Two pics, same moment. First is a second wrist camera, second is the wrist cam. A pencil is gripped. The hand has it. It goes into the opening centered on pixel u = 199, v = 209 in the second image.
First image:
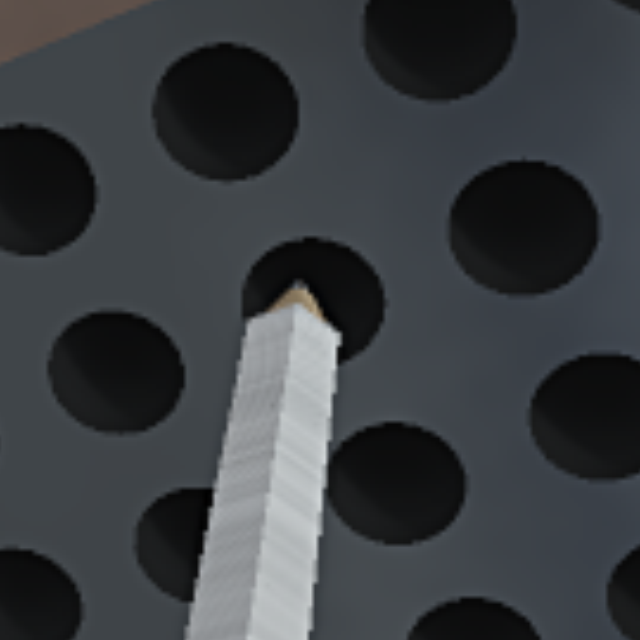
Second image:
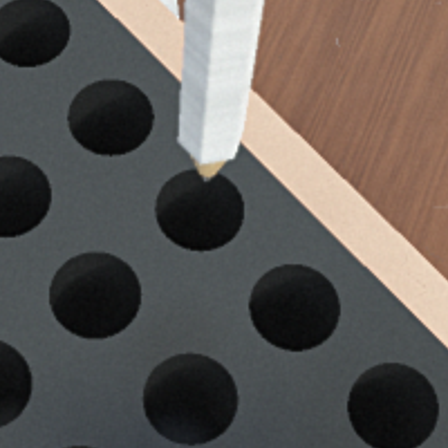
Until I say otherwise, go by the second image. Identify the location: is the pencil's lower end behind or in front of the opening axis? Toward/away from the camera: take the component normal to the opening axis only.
in front
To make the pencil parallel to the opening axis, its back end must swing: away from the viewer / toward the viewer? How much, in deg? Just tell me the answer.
toward, 1 degree
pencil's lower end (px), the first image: [299, 286]
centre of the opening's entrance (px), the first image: [225, 113]
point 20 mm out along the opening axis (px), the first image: [211, 178]
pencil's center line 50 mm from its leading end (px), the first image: [255, 583]
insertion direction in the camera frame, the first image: [0.19, -0.35, 0.92]
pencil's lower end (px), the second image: [206, 178]
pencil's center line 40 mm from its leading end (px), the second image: [222, 25]
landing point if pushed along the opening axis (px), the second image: [193, 264]
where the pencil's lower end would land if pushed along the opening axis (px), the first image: [312, 152]
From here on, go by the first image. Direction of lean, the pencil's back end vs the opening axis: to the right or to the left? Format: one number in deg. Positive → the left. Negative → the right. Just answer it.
1
